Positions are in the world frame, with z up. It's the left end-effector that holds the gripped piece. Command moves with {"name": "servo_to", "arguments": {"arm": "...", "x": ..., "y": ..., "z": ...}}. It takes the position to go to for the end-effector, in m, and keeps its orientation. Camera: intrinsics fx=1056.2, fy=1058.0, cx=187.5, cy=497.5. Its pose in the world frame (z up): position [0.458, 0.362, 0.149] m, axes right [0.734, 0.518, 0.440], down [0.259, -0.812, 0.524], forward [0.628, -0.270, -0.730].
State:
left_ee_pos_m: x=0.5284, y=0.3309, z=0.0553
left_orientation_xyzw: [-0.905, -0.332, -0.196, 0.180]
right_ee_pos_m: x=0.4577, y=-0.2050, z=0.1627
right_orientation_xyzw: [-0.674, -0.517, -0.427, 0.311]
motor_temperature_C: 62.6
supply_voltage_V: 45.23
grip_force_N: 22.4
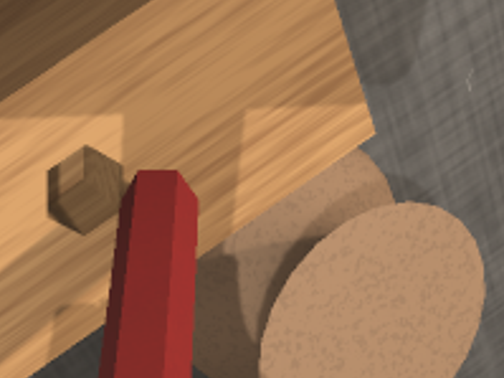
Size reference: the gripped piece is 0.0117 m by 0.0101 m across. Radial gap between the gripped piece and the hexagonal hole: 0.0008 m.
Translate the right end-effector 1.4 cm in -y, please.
{"name": "servo_to", "arguments": {"arm": "right", "x": 0.4577, "y": -0.2190, "z": 0.1627}}
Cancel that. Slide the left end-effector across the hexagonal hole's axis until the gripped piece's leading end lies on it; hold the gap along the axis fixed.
{"name": "servo_to", "arguments": {"arm": "left", "x": 0.5185, "y": 0.3263, "z": 0.0553}}
